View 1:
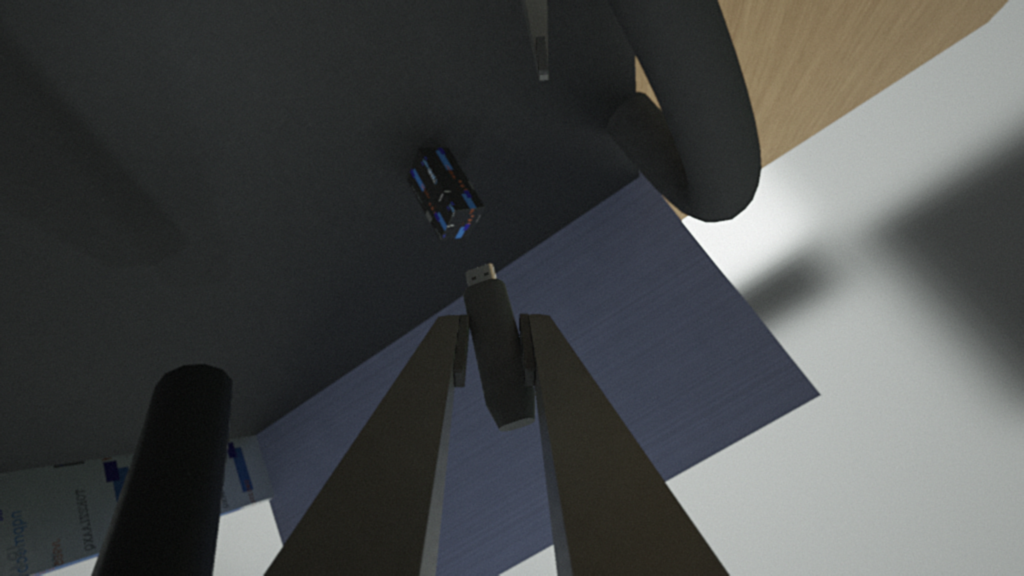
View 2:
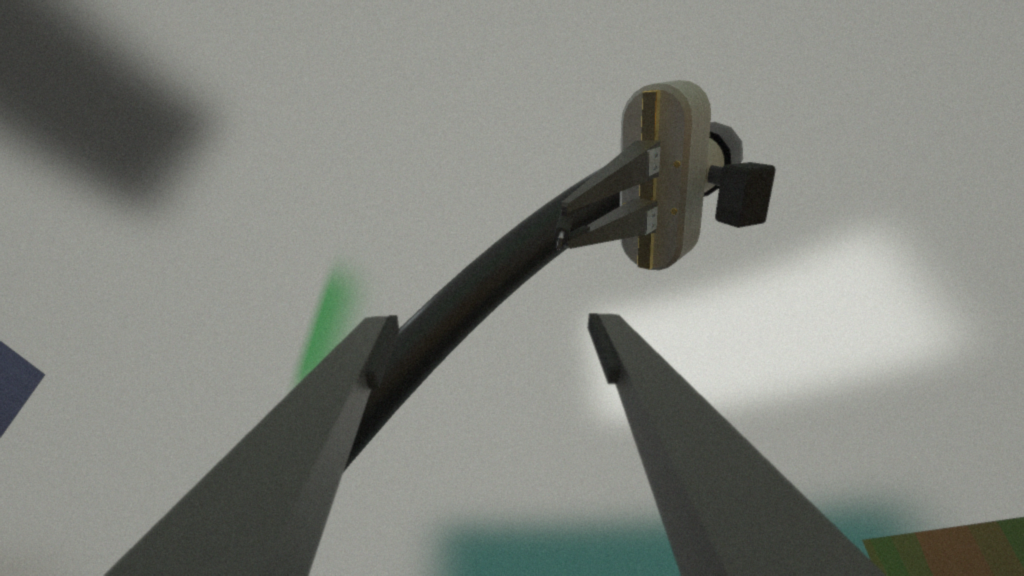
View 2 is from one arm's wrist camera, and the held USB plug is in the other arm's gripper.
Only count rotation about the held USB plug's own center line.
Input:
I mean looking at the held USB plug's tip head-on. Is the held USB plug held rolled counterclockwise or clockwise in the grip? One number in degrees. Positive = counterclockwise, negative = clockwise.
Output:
-15.9
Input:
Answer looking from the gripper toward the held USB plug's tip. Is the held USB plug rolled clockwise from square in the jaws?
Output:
no
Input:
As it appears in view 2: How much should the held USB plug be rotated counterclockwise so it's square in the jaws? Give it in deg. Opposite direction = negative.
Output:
15.9
